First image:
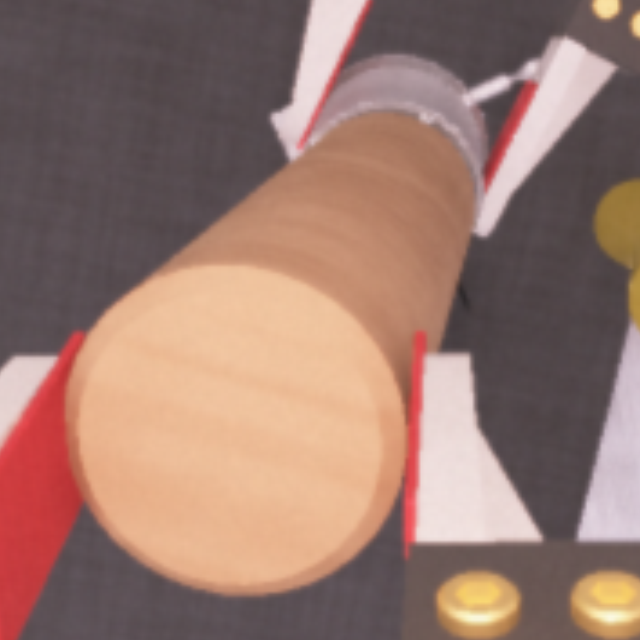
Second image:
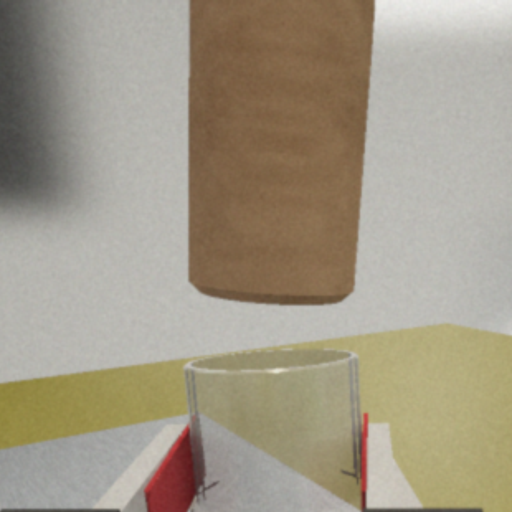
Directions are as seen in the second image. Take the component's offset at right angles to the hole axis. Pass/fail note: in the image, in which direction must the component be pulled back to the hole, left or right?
Left

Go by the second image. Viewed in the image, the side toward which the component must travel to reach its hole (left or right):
Left

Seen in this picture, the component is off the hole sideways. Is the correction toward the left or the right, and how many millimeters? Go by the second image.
Toward the left, 0.8 mm

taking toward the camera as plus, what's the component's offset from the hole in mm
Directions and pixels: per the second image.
+2.3 mm

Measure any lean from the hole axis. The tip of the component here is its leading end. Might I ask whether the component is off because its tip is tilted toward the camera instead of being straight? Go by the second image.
No

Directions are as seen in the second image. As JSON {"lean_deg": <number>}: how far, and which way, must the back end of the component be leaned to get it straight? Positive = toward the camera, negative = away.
{"lean_deg": -6.3}

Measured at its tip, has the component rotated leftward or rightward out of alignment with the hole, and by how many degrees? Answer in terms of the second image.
Leftward, 6.2°

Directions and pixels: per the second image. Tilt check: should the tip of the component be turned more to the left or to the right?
right
